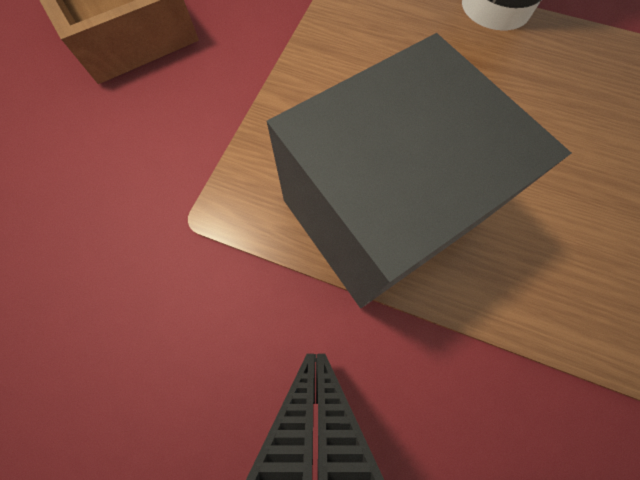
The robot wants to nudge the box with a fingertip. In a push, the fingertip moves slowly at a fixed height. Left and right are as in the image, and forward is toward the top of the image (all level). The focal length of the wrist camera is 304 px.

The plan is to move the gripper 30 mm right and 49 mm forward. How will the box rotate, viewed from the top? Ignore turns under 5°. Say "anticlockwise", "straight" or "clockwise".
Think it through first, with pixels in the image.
The push goes from (316, 359) to (378, 249).
In the image, it goes mostly up.
The center of mass is at (395, 182). Projected to the push's height, it's at (386, 200).
The push's line passes right of the center of mass.
Pushing up, right of the center of mass, turns it counterclockwise.
Answer: anticlockwise

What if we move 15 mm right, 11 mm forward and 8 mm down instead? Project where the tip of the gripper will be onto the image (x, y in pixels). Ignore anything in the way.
(347, 332)

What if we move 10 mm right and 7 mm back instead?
(340, 376)

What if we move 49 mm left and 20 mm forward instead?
(205, 310)
